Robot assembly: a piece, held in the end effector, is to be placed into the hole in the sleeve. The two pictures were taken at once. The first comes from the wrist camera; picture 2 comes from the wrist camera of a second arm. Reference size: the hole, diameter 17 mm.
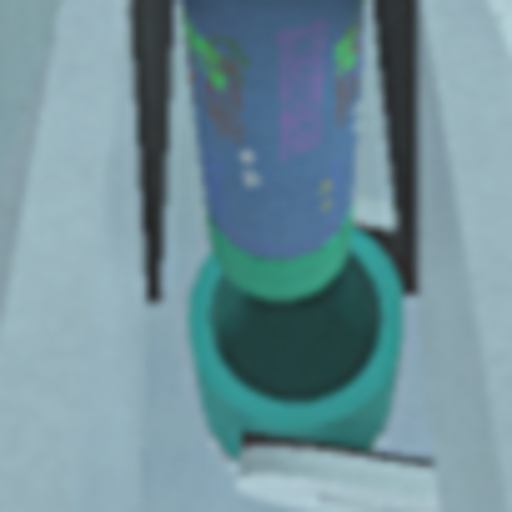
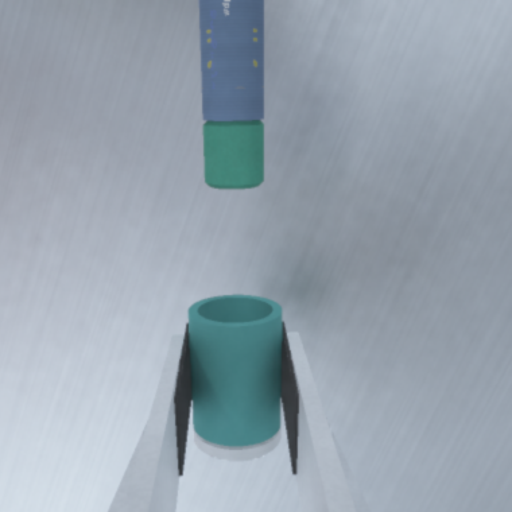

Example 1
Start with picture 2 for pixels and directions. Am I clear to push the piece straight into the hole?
Yes. It's lined up and straight, so push it straight in.
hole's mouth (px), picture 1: (295,315)
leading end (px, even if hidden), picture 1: (280,230)
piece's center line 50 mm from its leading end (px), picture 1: (273,19)
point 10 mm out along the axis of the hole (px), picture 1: (295,288)
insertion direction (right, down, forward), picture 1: [0.03, 0.47, 0.88]
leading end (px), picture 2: (234,185)
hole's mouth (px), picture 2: (235,309)
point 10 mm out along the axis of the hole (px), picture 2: (234,266)
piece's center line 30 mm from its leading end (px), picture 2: (231,29)
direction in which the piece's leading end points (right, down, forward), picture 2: [0.02, 0.93, 0.36]
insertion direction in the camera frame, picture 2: [0.02, 0.93, 0.36]
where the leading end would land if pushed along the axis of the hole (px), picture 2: (236,307)
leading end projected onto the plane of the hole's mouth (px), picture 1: (282,311)
